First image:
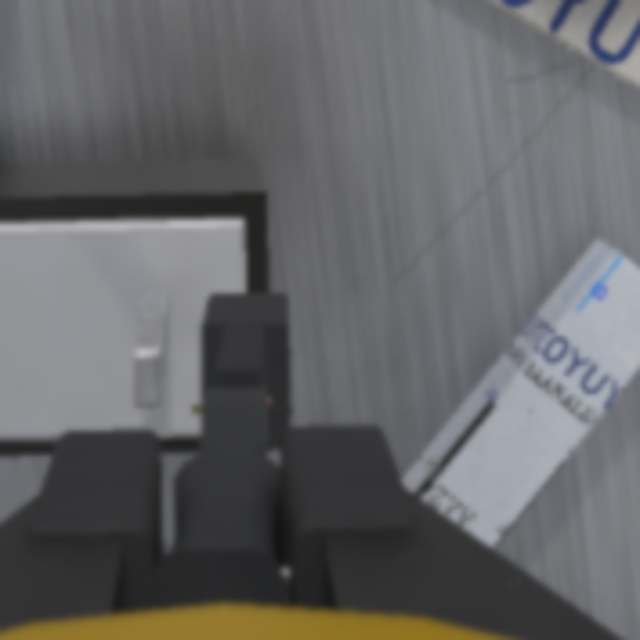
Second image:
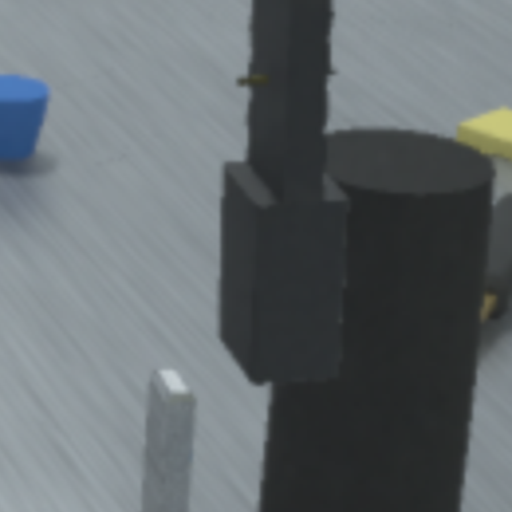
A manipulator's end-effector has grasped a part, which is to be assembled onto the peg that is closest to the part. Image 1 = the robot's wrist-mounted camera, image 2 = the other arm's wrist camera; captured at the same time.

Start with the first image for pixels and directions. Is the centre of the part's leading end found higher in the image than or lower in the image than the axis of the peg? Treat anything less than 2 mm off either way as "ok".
Higher
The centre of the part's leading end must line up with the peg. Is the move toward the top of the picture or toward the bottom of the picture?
Down
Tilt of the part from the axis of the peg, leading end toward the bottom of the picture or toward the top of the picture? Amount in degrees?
Down, 1 degree
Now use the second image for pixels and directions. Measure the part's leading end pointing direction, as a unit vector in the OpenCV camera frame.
[-0.02, 0.85, 0.53]
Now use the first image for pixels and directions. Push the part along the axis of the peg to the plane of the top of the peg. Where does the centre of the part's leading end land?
[249, 348]
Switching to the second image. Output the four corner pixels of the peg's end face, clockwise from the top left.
[152, 368], [177, 367], [194, 393], [168, 394]
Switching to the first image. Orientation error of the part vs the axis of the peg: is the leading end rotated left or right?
Right
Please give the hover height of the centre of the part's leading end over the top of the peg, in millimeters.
0.5 mm
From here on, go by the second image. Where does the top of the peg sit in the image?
[173, 380]
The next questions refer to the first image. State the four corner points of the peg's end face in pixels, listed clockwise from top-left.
[135, 353], [158, 352], [159, 408], [136, 408]
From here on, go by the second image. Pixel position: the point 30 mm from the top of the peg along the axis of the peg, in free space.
[191, 111]
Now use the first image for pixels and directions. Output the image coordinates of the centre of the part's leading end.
[249, 349]
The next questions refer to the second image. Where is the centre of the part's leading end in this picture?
[277, 357]
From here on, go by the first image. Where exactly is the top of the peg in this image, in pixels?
[147, 380]
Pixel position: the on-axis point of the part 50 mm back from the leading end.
[238, 456]
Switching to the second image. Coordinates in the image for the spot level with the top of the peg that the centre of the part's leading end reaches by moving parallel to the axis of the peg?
[277, 361]
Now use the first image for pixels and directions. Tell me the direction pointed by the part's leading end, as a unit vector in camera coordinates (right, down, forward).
[0.06, 0.02, 1.00]
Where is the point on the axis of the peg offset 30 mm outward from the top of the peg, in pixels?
[136, 446]
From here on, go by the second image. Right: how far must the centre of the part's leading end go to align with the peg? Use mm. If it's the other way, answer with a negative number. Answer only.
-11.3
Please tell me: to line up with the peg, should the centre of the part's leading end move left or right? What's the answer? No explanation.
Left
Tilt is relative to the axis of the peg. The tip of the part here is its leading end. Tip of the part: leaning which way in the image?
Right
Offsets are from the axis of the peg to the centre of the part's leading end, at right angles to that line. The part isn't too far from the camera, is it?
Yes, it is.
